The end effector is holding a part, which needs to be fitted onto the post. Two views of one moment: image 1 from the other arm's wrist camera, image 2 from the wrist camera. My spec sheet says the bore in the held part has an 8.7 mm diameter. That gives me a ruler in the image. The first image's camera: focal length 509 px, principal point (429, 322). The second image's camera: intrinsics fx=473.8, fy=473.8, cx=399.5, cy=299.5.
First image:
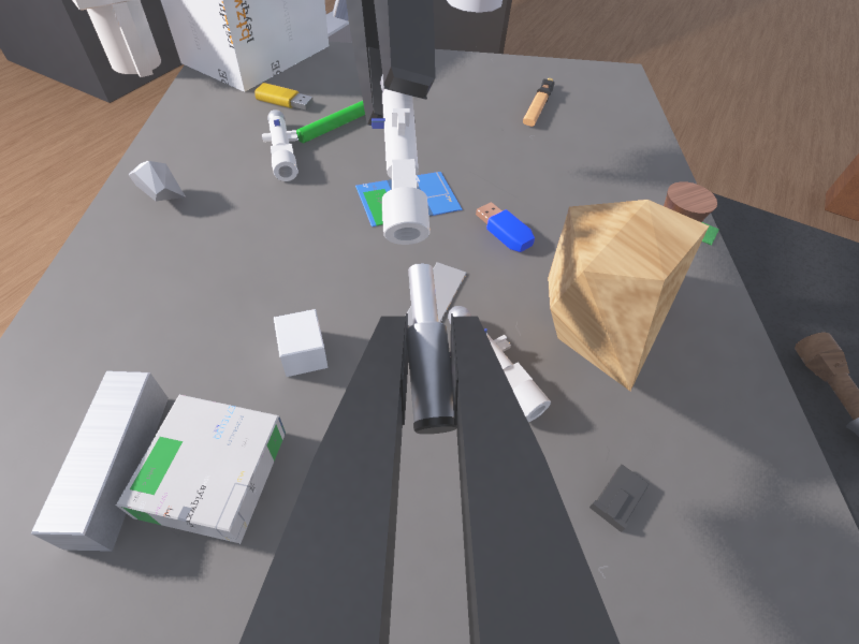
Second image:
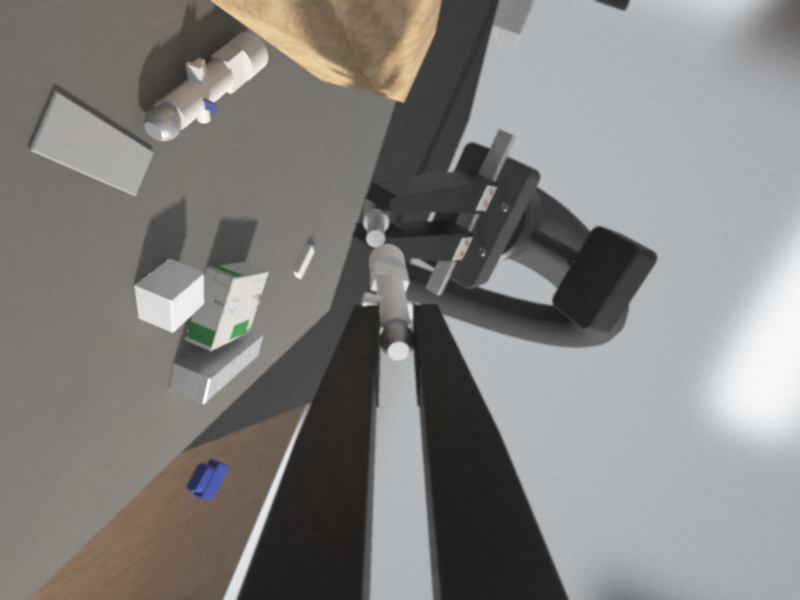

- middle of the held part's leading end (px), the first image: (407, 234)
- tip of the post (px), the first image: (420, 269)
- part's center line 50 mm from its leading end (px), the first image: (398, 107)
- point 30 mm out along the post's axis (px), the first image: (412, 192)
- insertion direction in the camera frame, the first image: [0.09, 0.93, -0.36]
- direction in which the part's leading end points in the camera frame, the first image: [0.07, 0.95, -0.32]
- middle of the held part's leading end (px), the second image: (386, 259)
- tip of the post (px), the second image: (375, 238)
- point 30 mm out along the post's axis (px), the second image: (375, 269)
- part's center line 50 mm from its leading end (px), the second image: (394, 323)
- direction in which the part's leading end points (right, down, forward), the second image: [-0.08, -0.50, 0.86]
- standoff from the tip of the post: 9.7 mm
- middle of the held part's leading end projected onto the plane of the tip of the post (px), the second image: (386, 250)
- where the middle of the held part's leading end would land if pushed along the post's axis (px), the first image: (409, 261)
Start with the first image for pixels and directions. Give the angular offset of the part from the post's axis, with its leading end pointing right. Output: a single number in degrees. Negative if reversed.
-1
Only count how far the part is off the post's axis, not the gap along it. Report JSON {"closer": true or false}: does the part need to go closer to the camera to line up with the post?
{"closer": false}
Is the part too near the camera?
Yes
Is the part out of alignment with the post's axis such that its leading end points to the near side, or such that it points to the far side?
far side
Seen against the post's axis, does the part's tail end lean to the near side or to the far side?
near side
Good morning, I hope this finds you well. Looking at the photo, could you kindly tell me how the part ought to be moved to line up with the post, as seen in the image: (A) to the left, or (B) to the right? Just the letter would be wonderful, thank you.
B
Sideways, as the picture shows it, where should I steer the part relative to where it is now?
Further right
